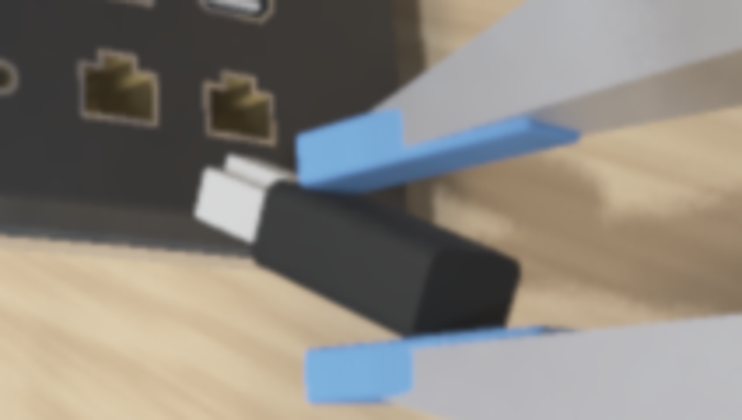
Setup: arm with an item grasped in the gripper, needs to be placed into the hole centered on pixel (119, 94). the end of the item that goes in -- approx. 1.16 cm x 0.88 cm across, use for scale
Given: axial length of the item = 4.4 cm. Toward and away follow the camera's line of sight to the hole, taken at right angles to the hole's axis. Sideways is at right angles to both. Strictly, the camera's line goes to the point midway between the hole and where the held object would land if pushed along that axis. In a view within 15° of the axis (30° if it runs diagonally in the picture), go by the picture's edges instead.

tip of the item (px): (232, 196)
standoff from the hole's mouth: 1.37 cm
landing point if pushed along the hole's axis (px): (175, 211)
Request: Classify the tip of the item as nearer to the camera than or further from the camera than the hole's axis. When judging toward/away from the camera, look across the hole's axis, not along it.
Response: further
